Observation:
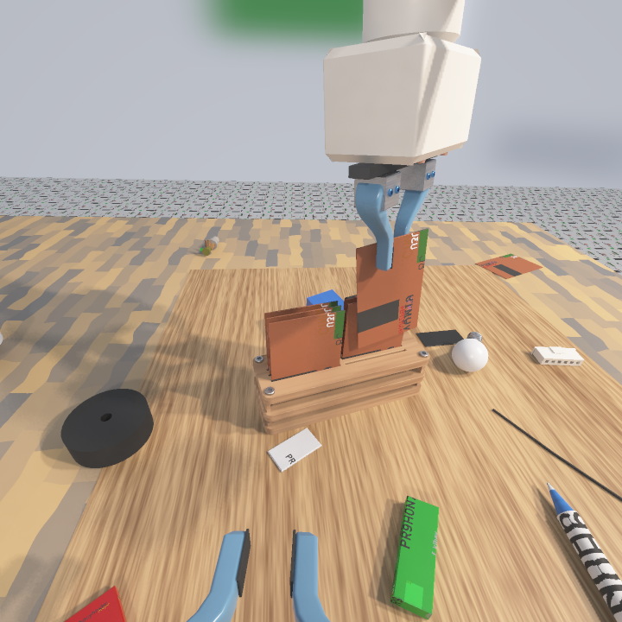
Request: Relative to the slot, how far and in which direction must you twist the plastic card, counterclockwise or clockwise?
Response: Twist it 2° clockwise.
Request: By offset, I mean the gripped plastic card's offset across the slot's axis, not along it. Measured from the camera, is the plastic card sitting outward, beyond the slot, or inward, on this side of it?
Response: Outward
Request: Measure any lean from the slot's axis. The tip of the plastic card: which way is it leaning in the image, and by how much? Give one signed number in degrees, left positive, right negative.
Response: -6°
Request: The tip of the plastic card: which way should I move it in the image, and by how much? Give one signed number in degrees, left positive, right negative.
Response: 6°
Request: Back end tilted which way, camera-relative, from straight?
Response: Toward the camera.
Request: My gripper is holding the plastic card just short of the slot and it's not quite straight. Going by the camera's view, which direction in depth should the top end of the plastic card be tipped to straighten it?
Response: Away from the camera
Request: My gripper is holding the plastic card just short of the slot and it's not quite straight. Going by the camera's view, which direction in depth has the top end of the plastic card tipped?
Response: Toward the camera
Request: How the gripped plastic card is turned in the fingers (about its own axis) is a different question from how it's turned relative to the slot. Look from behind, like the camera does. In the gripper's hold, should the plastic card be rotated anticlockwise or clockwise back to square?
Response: It should be rotated anticlockwise by 31 degrees.
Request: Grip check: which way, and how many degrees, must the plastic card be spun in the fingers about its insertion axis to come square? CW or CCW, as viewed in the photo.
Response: CCW 31°
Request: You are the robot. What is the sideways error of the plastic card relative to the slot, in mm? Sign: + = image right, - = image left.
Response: +6.6 mm
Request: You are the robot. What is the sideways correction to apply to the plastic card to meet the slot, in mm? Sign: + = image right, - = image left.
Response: -6.6 mm
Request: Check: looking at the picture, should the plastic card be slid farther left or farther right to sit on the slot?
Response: Farther left
